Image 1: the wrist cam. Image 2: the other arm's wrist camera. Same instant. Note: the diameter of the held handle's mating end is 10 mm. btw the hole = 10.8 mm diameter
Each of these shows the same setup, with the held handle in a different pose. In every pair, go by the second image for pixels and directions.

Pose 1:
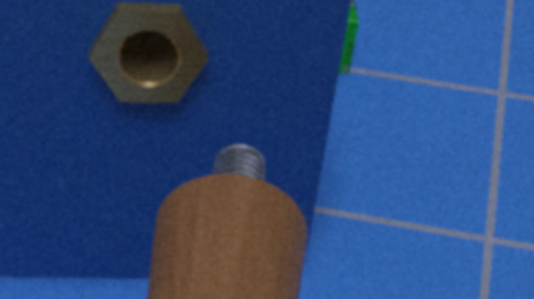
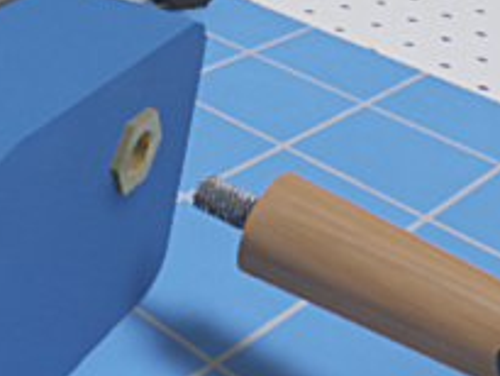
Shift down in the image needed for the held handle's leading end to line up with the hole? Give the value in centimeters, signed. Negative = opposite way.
-0.29

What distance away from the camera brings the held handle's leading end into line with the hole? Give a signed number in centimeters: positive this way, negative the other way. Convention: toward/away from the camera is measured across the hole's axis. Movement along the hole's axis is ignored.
-2.25
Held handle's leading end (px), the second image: [202, 190]
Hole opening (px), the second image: [140, 153]

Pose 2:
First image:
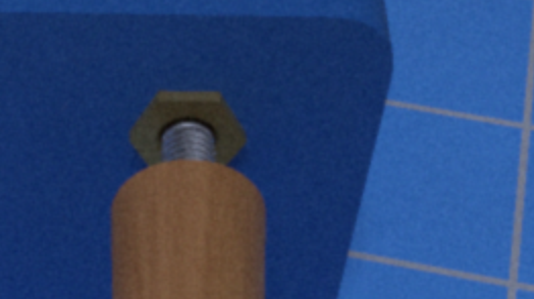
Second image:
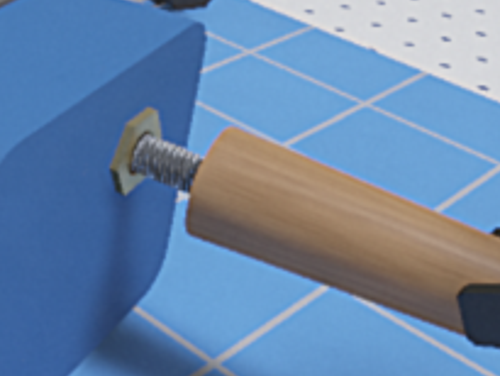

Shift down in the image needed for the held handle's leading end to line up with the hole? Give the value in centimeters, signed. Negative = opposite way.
0.00

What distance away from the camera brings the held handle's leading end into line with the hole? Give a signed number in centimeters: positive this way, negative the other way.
0.00
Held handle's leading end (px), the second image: [141, 153]
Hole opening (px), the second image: [140, 153]
